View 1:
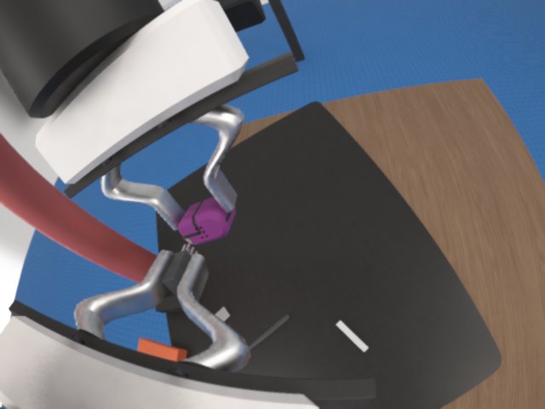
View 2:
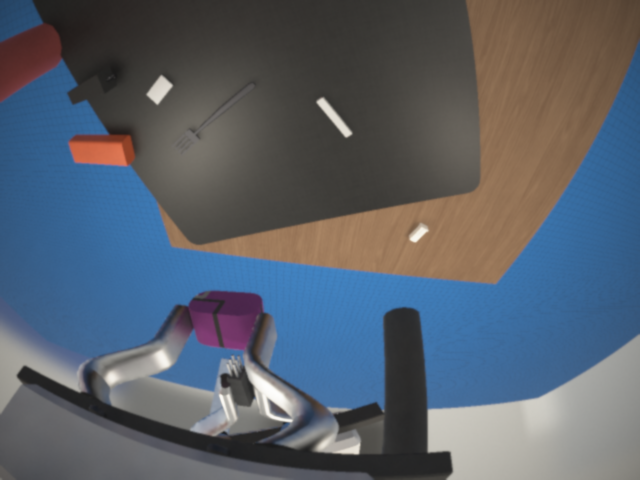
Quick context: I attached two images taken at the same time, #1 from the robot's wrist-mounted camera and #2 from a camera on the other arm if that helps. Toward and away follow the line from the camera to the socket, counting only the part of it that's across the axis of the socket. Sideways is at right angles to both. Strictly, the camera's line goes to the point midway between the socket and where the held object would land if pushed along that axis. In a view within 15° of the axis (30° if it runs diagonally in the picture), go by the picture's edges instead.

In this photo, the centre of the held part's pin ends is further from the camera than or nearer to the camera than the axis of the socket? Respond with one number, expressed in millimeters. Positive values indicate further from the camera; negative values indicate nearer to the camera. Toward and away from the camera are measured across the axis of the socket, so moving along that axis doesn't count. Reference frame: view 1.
1.3

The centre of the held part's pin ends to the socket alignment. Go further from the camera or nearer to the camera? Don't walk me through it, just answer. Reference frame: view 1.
nearer

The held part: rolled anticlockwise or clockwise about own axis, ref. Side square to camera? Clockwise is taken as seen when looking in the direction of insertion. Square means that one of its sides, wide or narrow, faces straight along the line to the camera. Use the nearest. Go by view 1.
clockwise

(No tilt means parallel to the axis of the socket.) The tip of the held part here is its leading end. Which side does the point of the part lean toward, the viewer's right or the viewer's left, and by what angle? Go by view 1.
The viewer's left, 3°

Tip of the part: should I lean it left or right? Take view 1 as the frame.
Right.

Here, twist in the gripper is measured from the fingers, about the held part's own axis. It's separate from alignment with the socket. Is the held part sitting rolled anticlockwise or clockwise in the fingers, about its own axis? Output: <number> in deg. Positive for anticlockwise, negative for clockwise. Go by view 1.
26
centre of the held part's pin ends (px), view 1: x=191, y=248
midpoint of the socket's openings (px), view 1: x=201, y=232
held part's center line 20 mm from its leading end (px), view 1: x=177, y=282
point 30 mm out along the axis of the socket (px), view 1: x=177, y=281
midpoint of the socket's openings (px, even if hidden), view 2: x=232, y=338
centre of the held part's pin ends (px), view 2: x=233, y=359
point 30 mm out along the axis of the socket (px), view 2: x=245, y=393
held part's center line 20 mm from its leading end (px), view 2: x=245, y=394
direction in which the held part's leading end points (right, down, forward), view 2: [-0.10, -0.94, -0.33]
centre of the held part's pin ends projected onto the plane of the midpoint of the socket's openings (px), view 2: x=228, y=338
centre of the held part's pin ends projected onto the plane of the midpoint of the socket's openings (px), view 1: x=198, y=233

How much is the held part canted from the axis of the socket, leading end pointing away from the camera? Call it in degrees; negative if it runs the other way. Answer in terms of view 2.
2
